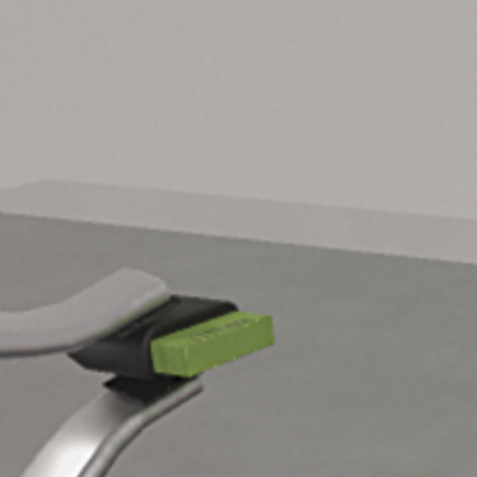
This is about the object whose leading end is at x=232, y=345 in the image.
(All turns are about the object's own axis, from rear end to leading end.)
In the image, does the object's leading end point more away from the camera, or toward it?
Toward
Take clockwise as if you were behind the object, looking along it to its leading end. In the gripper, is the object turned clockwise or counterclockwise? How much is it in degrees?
16.6 deg counterclockwise
